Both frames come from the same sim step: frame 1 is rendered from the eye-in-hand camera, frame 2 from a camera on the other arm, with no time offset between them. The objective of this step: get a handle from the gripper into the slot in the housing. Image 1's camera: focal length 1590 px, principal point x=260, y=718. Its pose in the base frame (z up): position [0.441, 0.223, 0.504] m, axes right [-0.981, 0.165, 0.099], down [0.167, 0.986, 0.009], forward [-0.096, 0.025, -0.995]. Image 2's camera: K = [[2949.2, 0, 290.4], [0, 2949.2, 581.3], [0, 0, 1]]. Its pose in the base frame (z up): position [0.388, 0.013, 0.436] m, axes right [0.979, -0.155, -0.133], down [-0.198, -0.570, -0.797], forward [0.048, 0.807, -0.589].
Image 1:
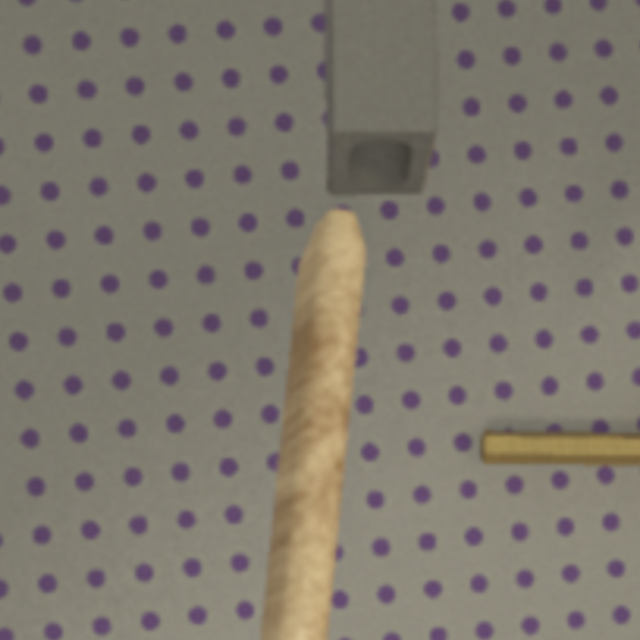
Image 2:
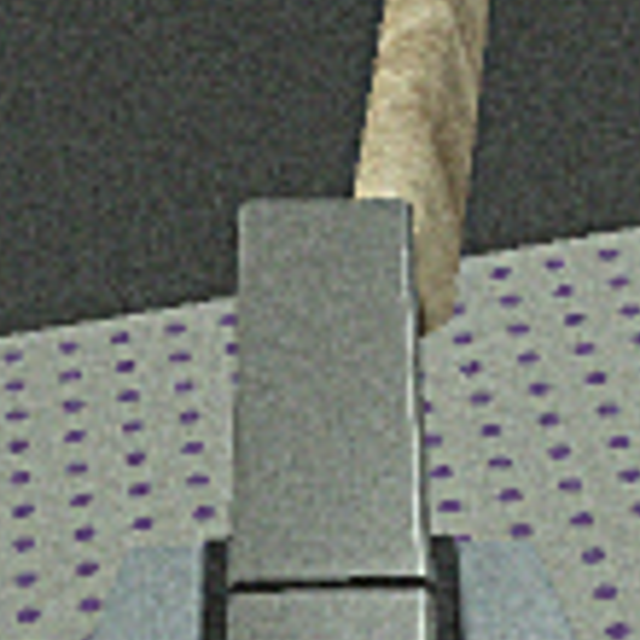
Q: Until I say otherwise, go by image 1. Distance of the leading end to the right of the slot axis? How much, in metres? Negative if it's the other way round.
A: -0.0047
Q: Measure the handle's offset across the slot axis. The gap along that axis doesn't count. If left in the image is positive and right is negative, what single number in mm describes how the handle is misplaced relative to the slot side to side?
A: +4.7 mm
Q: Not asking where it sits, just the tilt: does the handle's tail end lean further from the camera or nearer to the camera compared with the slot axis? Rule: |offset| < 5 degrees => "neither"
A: neither
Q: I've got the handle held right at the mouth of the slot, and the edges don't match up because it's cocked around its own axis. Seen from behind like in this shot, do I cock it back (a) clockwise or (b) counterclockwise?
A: b
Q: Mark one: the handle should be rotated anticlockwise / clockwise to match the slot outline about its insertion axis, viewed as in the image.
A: anticlockwise
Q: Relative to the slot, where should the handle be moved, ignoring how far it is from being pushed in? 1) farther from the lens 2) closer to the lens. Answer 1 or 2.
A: 2
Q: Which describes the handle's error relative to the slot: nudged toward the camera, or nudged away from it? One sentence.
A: It's nudged away from the camera.
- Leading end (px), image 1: x=335, y=221
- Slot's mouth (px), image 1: x=379, y=164
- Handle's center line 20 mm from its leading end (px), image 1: x=316, y=406
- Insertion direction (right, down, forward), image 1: [-0.01, -1.00, 0.06]
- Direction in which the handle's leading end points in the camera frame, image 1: [0.10, -0.99, 0.07]
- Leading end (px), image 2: x=397, y=302
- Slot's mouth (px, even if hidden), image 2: x=327, y=309
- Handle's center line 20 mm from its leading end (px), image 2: x=420, y=134
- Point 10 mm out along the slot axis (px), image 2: x=326, y=221
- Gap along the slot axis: 0.0048 m
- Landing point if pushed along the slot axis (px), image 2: x=398, y=345
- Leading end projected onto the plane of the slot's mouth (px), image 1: x=335, y=176
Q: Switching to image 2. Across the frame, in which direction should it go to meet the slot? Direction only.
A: left
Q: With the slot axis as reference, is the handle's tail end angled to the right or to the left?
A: Right
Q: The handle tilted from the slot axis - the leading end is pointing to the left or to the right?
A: Left
